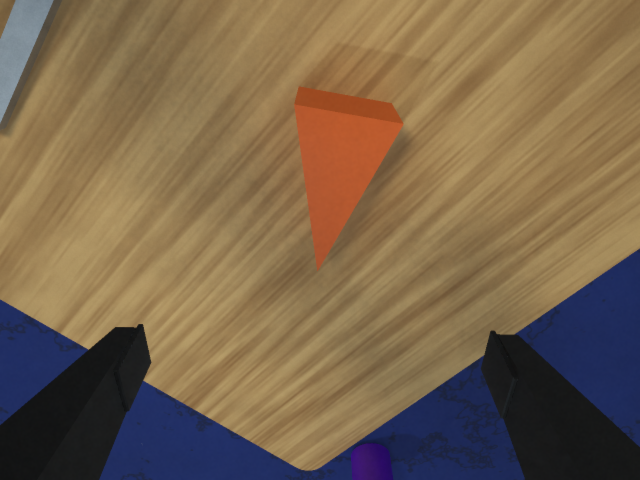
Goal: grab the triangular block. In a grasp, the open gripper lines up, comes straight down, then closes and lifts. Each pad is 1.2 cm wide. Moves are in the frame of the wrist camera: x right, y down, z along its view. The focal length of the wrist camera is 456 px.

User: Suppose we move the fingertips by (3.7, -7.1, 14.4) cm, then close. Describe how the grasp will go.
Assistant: A finger hits the triangular block on the way in.
